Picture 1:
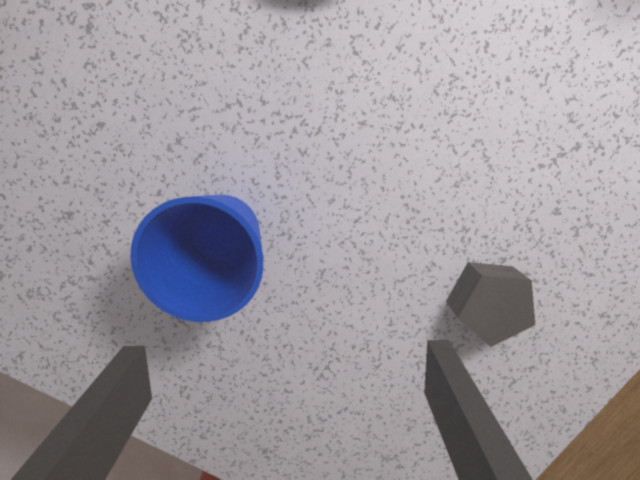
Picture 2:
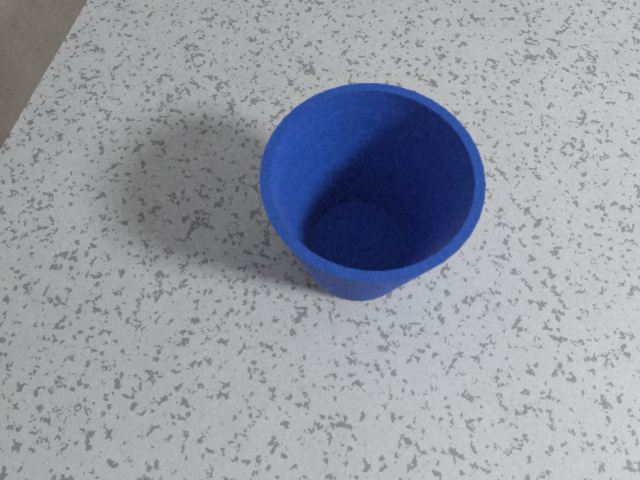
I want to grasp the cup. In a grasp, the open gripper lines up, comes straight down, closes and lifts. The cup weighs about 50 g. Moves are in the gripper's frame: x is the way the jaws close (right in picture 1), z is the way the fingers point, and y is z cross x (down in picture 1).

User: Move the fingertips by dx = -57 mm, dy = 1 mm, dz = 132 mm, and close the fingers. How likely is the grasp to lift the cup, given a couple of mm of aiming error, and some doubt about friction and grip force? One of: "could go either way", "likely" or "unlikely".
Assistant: likely
